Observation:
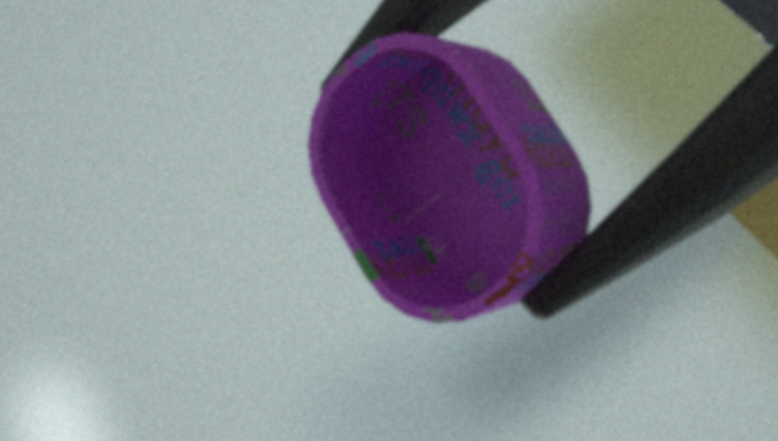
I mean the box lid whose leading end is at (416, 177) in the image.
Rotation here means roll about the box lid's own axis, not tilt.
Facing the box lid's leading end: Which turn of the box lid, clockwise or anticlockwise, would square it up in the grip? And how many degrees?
Anticlockwise, 13.1°

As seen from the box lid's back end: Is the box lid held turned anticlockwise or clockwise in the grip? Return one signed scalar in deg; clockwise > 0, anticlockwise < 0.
-13.1

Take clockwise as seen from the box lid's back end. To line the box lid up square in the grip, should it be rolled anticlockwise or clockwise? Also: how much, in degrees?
Clockwise, 13.1°
